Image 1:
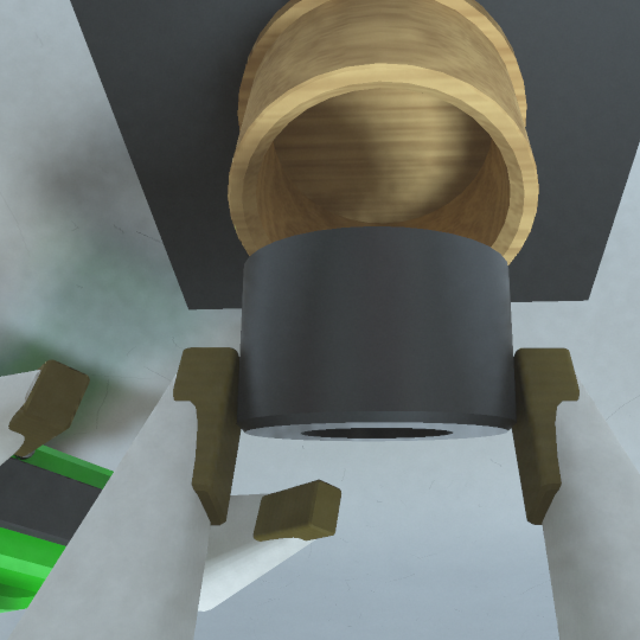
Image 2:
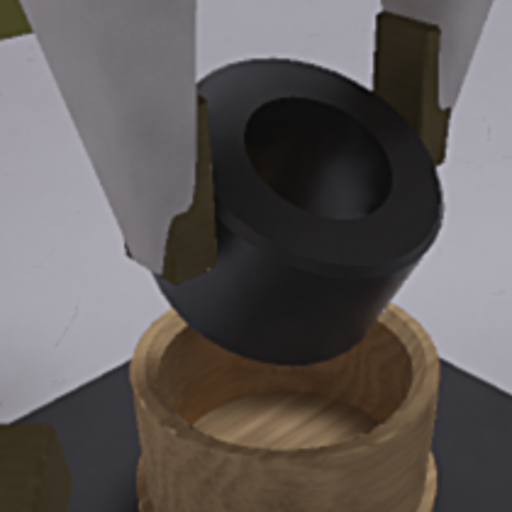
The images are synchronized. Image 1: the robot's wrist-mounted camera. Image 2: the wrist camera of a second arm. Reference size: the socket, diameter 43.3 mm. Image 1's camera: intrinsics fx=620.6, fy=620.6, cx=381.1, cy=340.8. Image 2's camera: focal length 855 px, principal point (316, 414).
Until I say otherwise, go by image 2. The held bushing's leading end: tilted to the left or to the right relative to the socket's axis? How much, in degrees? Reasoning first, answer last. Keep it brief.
Leading end at (268, 259)
20 mm back along its center line: (312, 171)
If it were straight, that would be at (266, 135)
The difference has a component of 45.8 px to the right
At about 7.17 px/mm, that's 45.8 / 7.17 = 6.4 mm
Its back end leans asin(6.4 / 20) = 19° that way, so its leading end points to the left
Answer: left, 19°
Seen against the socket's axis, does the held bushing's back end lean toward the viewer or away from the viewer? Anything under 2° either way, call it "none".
toward
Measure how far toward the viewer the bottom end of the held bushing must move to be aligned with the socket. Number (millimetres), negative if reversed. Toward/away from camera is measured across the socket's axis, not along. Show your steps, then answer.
Image 2: leading end at (268, 259), socket at (286, 355)
Image 1: leading end at (376, 277), socket at (383, 215)
Let g be the gap along the axis, d the offset away from image 2's camera, and s the offset to the right in image 2
s ≈ -2.6 mm
In image 2 it looks 14.9 mm out along the axis: 0.81 g + 0.59 d + 0.01 s = 14.9
In image 1 it looks 9.0 mm out along the axis: 0.62 g - 0.57 d + 0.54 s = 9.0
Solving: g = 17.7 mm, d = 1.0 mm
Answer: 1.0
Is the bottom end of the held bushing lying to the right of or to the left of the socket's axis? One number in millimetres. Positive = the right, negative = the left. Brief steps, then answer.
Leading end at (268, 259), socket at (286, 355)
Gap along the axis ≈ 17.7 mm
Pushed straight in, it lands at (270, 351)
Its miss has a component of 15.2 px to the left
Scale that way ≈ 5.91 px/mm
Offset = 15.2 / 5.91 = 2.6 mm
Answer: -2.6
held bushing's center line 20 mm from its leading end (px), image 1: (376, 412)
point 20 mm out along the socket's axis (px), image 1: (384, 300)
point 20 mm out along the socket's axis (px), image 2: (285, 250)
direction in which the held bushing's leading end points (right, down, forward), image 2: [-0.35, 0.46, 0.82]
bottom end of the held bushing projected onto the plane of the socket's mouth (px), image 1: (376, 203)
